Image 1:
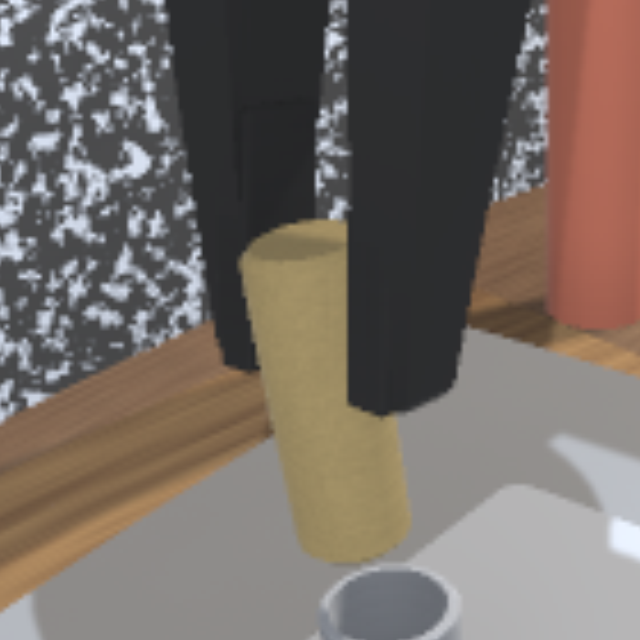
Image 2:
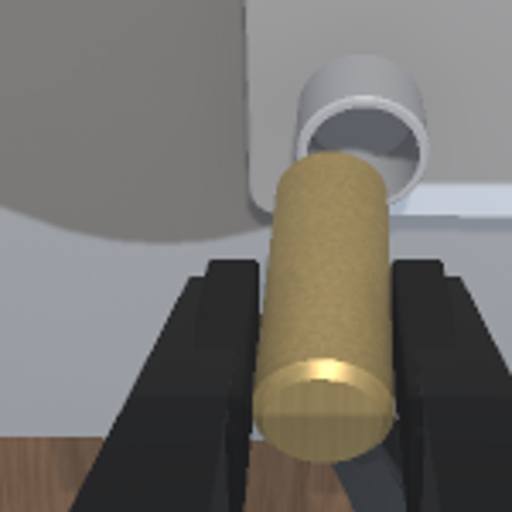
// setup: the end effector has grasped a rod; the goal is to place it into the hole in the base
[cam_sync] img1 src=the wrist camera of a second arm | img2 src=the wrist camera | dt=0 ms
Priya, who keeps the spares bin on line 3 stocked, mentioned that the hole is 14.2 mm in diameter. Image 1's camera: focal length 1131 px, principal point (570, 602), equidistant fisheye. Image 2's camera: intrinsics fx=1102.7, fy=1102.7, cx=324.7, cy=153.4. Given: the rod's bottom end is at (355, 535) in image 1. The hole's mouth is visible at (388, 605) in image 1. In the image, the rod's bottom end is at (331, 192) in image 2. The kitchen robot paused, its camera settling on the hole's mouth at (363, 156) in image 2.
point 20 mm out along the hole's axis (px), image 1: (371, 460)
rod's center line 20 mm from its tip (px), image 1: (327, 383)
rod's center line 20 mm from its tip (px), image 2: (327, 304)
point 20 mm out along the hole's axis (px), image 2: (368, 250)
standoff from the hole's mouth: 8 mm
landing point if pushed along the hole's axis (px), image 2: (331, 156)
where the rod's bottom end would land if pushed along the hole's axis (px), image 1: (363, 593)
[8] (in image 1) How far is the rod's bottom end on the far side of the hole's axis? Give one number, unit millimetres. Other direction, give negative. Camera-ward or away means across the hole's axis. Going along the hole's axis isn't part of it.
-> 3
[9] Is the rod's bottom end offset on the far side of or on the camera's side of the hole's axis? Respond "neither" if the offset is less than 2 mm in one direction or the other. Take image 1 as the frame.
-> far side
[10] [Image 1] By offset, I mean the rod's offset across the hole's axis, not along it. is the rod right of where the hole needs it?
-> no
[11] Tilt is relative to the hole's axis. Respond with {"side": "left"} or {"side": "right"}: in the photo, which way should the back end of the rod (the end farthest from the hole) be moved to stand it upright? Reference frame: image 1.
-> {"side": "right"}
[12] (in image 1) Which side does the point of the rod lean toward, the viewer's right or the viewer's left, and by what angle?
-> The viewer's right, 3°
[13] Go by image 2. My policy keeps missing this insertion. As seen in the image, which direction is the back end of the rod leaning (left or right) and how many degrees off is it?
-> Left, 2 degrees
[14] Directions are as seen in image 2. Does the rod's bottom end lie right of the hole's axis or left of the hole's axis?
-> left
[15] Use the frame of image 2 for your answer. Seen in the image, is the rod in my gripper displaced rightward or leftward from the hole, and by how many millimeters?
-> Leftward, 4 mm
